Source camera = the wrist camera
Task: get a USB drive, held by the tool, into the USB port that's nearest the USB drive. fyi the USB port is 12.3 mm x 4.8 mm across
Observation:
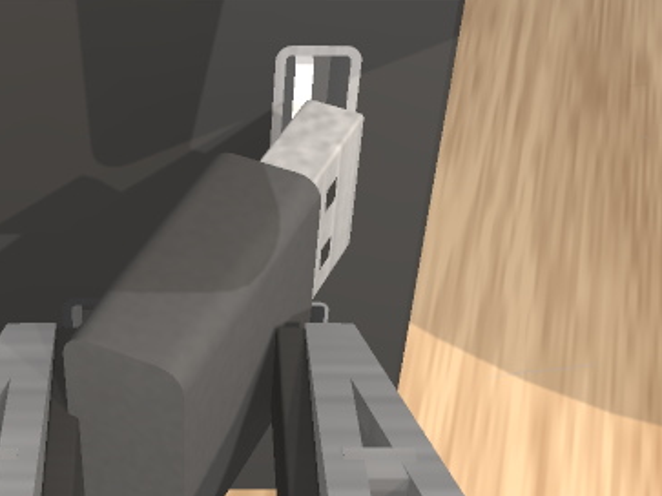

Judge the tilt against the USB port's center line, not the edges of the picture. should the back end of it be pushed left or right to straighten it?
right

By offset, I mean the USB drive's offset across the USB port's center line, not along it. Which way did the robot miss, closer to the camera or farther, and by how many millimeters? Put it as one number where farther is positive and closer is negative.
+1 mm

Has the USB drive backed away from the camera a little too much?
Yes

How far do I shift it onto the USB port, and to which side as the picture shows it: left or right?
1 mm to the left

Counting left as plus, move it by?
1 mm

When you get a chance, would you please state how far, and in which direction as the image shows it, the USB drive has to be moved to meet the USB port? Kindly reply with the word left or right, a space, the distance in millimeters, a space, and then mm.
left 1 mm
